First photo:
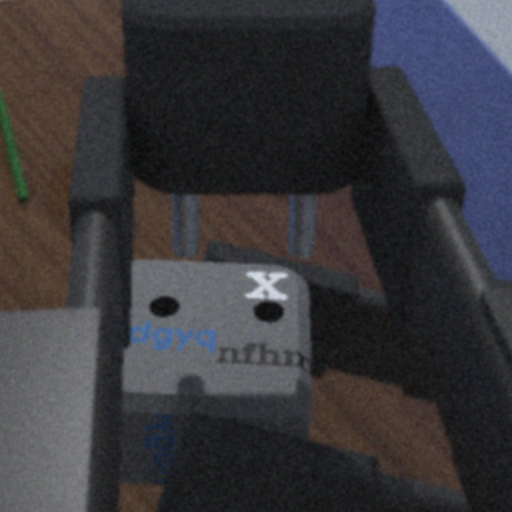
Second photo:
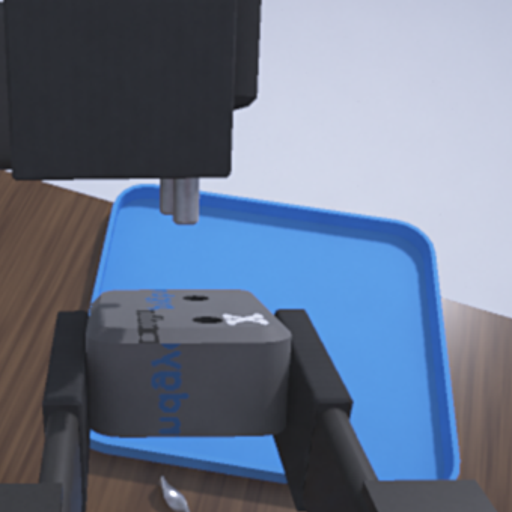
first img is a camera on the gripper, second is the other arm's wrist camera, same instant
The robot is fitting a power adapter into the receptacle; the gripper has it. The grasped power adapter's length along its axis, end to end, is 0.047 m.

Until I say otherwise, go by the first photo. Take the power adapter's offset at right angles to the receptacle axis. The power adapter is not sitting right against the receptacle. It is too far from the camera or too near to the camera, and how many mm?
Too near to the camera, by 5.6 mm.

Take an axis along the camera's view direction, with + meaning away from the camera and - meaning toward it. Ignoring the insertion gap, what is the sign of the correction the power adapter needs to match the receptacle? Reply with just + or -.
+

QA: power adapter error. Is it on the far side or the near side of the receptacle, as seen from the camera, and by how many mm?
Near side, 5.6 mm

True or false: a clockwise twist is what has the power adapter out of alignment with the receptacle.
False

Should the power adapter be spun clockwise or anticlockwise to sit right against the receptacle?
clockwise

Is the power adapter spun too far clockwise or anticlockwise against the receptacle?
anticlockwise

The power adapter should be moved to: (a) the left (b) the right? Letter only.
a

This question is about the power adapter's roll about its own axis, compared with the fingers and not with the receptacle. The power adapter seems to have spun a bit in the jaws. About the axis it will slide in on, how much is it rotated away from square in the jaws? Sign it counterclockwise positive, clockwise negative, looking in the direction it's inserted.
-4°

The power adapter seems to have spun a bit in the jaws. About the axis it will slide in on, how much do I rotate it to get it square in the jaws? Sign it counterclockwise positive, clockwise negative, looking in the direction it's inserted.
4°

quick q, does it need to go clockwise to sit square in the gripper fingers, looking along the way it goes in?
no
